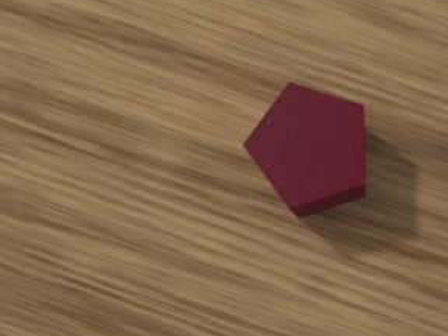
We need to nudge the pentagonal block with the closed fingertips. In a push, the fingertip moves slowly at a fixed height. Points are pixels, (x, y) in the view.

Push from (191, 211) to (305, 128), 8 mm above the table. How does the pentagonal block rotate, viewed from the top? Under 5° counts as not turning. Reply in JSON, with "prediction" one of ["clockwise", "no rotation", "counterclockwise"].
{"prediction": "clockwise"}
